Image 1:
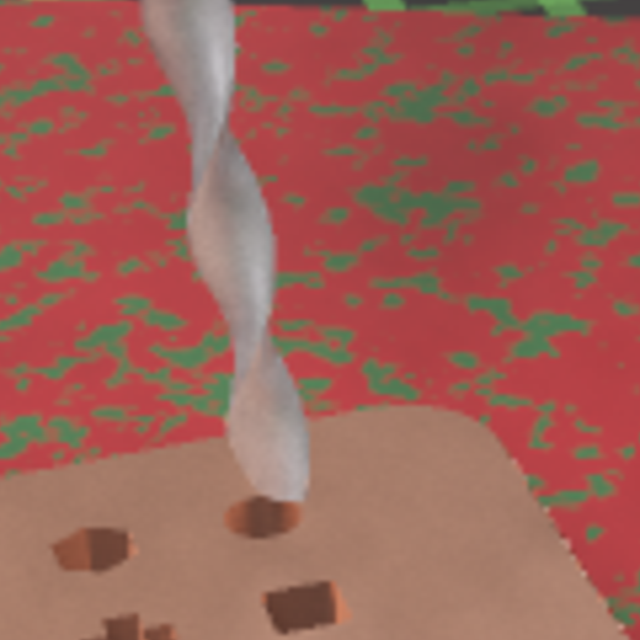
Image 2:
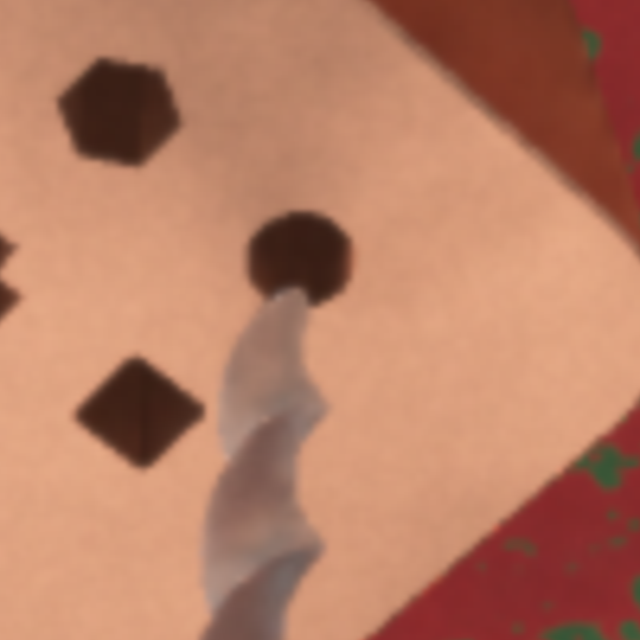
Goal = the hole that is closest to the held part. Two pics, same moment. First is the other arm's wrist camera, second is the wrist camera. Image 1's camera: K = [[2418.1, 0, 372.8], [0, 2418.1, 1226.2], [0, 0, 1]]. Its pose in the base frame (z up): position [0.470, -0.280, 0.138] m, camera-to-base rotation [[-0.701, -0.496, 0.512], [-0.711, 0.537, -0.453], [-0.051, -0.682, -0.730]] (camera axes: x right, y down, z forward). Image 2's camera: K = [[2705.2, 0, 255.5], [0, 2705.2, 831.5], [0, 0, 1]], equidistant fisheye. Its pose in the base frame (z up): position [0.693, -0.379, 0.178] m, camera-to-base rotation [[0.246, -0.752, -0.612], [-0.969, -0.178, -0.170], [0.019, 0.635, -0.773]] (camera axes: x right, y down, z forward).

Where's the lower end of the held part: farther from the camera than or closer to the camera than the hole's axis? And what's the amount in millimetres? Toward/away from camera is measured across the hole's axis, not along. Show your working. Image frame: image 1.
Image 1: leading end at (278, 487), hole at (262, 516)
Image 2: leading end at (280, 334), hole at (300, 260)
Let g be the gap along the axis, d the offset away from image 1's camera, and s the offset to the right in image 1
s ≈ 1.6 mm
In image 1 it looks 2.3 mm out along the axis: 0.86 g + 0.51 d = 2.3
In image 2 it looks -1.6 mm across the axis (right is positive): 0.85 d + 0.52 s = -1.6
Solving: g = 4.4 mm, d = -2.9 mm
=> Closer, 2.9 mm
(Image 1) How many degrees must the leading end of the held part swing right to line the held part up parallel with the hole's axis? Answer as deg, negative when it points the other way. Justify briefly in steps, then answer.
Leading end at (278, 487)
30 mm back along its center line: (212, 142)
If it were straight, that would be at (247, 136)
The difference has a component of 36.2 px left
At about 12.94 px/mm, that's 36.2 / 12.94 = 2.8 mm
Its tail end leans asin(2.8 / 30) = 5° that way, so its leading end points right
=> -5
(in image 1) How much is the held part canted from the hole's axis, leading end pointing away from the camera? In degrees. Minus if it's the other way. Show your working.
If it were straight, the held part would be seen about 60° from end-on
It's seen about 60° from end-on
Its tail end leans 60 - 60 = 0°
=> 0
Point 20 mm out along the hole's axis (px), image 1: (242, 299)
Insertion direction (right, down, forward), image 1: [0.05, 0.68, 0.73]
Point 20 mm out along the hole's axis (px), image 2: (311, 421)
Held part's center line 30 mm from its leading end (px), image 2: (261, 572)
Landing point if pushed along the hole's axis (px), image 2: (278, 301)
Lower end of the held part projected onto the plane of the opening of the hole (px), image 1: (282, 532)
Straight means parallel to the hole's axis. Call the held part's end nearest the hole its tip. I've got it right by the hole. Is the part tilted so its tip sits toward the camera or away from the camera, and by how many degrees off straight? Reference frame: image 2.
Tip away from the camera, 4°
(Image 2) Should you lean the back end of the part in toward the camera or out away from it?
away
